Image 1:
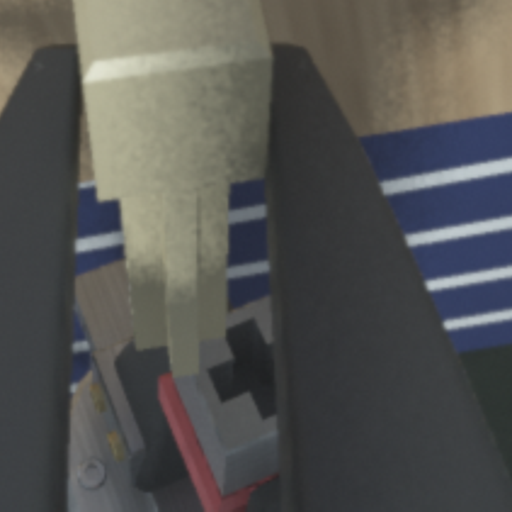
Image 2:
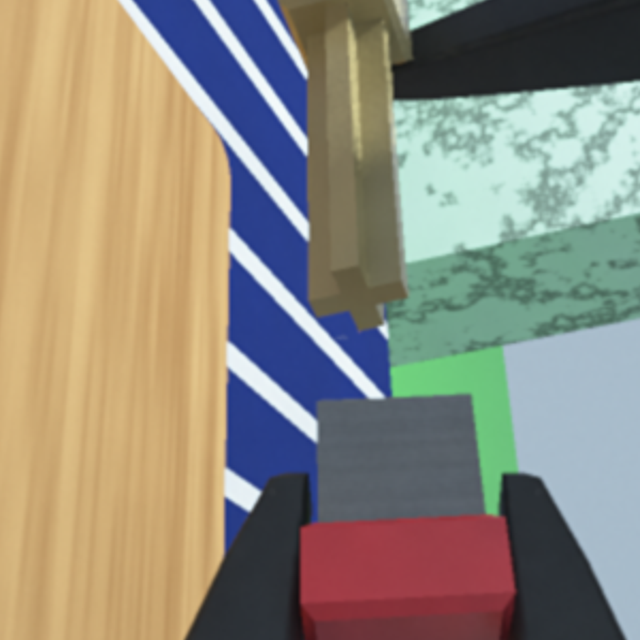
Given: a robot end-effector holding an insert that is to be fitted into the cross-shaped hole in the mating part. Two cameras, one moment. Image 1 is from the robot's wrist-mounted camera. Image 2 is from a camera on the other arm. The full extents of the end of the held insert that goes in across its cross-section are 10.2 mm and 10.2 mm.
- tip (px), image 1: [179, 330]
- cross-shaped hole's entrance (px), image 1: [258, 367]
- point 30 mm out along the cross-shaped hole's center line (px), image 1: [270, 253]
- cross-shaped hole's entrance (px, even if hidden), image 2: [394, 439]
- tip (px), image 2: [358, 299]
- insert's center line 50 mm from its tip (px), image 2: [346, 15]
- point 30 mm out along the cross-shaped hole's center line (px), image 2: [381, 236]
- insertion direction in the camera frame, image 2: [0.06, 0.73, -0.68]
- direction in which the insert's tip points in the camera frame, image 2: [0.06, 0.74, -0.67]
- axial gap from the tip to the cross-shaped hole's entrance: 11.9 mm
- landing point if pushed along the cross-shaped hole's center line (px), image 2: [362, 388]
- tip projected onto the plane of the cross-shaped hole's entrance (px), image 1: [179, 372]
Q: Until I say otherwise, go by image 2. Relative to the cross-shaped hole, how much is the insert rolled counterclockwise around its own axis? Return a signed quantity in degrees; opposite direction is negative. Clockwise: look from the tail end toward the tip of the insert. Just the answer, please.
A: -15
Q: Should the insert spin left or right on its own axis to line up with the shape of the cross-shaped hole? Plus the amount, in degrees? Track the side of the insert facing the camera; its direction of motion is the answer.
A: right, 15°
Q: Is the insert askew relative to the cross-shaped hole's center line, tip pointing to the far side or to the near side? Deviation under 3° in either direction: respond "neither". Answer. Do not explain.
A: neither
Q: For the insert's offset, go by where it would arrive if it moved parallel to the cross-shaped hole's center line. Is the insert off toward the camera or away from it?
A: toward
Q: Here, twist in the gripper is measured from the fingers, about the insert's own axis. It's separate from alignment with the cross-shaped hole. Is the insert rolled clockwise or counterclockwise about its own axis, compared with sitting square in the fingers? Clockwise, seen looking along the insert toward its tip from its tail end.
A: counterclockwise
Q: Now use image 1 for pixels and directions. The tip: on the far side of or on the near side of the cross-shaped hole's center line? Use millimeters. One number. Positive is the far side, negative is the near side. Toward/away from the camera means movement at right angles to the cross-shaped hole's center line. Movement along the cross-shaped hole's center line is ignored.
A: -1.3
